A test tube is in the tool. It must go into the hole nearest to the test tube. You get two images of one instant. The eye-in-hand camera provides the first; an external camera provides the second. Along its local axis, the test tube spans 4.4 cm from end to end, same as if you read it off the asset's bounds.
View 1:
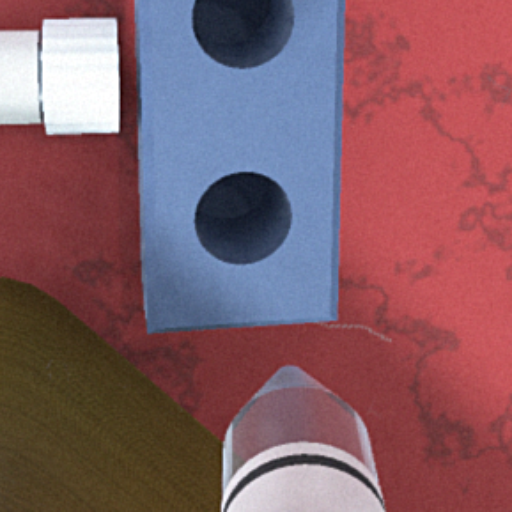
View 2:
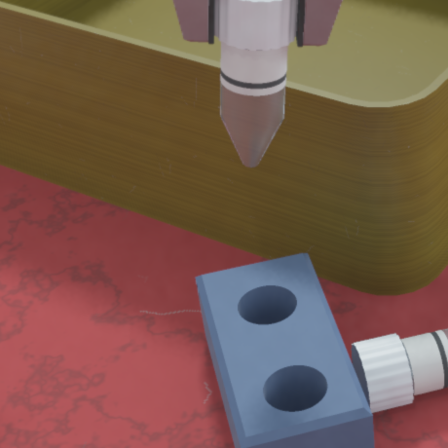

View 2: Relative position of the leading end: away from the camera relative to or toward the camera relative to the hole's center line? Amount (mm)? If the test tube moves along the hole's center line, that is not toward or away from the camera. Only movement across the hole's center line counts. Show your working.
View 2: leading end at (250, 163), hole at (267, 304)
View 1: leading end at (289, 380), hole at (243, 218)
Let g be the gap along the axis, d the offset away from view 2's camera, and s the offset to the right in view 2
s ≈ 0.4 mm
In view 2 it looks 32.8 mm out along the axis: 0.76 g + 0.66 d = 32.8
In view 1 it looks 18.1 mm out along the axis: 0.39 g + 0.82 d - 0.43 s = 18.1
Solving: g = 40.6 mm, d = 3.0 mm
Answer: 3.0 mm away

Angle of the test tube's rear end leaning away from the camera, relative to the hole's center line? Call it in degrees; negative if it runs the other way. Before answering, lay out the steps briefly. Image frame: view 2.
Leading end at (250, 163)
30 mm back along its center line: (254, 45)
If it were straight, that would be at (235, 48)
The difference has a component of 2.2 px away from the camera
At about 2.22 px/mm, that's 2.2 / 2.22 = 1.0 mm
Its rear end leans asin(1.0 / 30) = 2° that way, so its leading end points toward the camera
Answer: 2

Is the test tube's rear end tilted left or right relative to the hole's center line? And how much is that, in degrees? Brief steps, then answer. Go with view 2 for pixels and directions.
Leading end at (250, 163)
30 mm back along its center line: (254, 45)
If it were straight, that would be at (235, 48)
The difference has a component of 19.1 px right
At about 4.68 px/mm, that's 19.1 / 4.68 = 4.1 mm
Its rear end leans asin(4.1 / 30) = 8° that way, so its leading end points left
Answer: 8° right
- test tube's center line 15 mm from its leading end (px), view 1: (298, 466)
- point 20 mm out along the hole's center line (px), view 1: (265, 274)
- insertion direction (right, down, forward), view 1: [-0.15, -0.22, 0.96]
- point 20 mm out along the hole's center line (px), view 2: (259, 242)
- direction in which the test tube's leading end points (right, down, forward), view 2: [-0.11, 0.83, 0.55]
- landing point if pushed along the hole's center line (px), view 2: (267, 296)
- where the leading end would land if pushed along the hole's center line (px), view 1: (238, 237)
